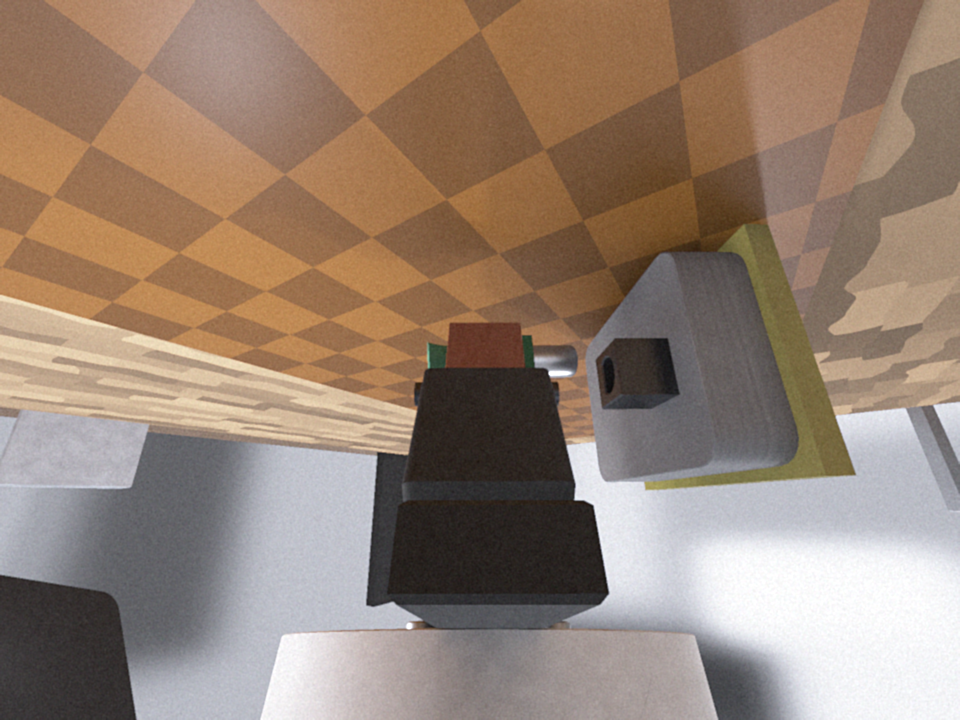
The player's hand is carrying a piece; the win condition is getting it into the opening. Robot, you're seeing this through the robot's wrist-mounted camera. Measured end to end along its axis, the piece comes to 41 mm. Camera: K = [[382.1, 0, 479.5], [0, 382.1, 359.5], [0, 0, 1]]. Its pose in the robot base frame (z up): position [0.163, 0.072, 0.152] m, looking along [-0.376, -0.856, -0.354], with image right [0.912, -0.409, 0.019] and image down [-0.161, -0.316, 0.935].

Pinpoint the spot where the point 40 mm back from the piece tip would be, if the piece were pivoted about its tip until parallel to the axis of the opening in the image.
(433, 361)
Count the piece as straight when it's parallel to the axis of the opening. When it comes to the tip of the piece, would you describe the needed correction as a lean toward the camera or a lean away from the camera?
Toward
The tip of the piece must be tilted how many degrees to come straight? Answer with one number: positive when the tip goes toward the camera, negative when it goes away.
+10°
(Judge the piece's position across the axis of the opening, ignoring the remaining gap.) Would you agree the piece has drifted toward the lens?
No
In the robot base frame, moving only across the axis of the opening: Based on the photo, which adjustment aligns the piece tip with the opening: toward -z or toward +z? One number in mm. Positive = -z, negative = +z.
-7.4
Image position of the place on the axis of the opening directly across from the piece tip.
(582, 375)
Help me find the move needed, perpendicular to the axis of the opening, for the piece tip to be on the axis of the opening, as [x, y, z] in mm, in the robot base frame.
[3.9, 8.0, 7.4]
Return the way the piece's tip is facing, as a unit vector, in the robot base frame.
[0.81, -0.58, -0.07]
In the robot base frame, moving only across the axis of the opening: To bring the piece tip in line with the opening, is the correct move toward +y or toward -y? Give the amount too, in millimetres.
+y, 8.0 mm
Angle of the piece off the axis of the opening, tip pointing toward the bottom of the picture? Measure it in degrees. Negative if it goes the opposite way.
-1
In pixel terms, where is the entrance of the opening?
(607, 375)
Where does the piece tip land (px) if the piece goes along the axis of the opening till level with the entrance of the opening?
(593, 360)
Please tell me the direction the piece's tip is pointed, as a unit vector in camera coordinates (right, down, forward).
[0.98, -0.02, 0.21]
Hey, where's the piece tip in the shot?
(571, 360)
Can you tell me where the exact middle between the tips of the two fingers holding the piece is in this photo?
(484, 352)
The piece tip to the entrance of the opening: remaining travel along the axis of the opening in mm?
6.6 mm
